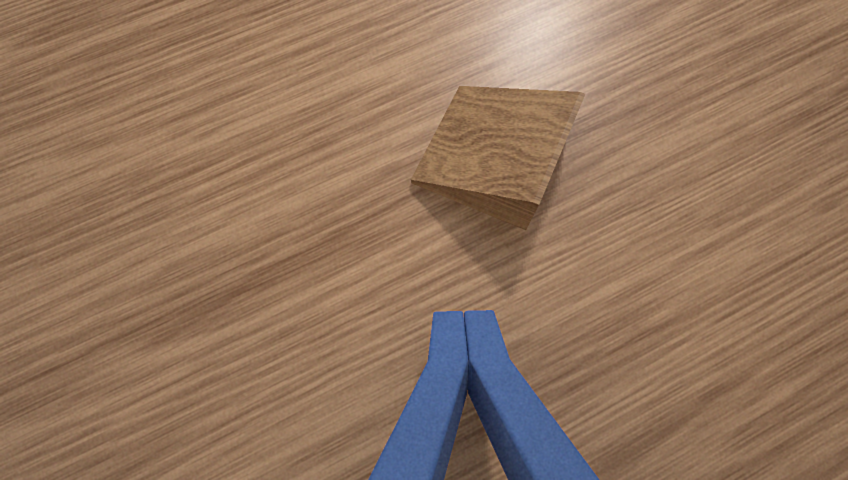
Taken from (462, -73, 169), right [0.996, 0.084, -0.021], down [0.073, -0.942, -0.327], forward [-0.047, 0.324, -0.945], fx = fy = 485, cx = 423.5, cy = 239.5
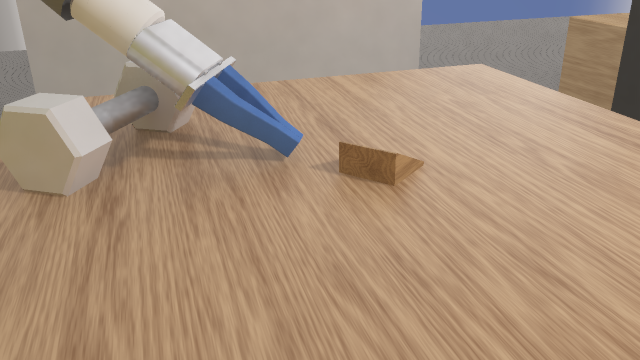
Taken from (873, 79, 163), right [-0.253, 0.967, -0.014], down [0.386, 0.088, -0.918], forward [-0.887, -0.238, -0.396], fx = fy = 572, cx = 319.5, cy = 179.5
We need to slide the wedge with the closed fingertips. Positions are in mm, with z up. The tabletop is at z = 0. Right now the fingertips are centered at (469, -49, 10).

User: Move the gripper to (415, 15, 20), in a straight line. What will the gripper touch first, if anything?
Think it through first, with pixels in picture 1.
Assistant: Path of the gripper's tip: (463, 329) to (321, 132)
Height above the table: 10 mm to 20 mm
Nothing is in the way.
Answer: Nothing
